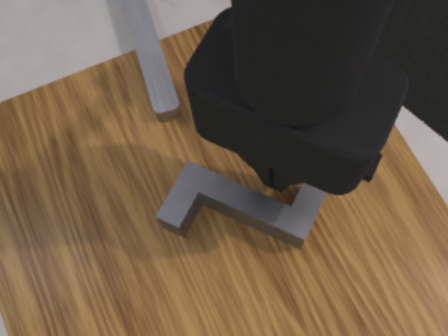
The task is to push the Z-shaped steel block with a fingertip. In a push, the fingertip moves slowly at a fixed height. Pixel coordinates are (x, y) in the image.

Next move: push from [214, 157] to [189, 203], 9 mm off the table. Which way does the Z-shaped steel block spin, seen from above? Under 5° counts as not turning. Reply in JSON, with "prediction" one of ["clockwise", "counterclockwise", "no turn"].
{"prediction": "counterclockwise"}
